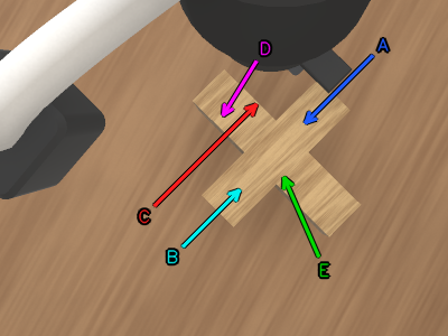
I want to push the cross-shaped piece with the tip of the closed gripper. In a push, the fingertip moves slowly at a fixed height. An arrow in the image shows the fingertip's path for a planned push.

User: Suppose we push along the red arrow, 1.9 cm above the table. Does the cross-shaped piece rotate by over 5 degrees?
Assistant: Yes
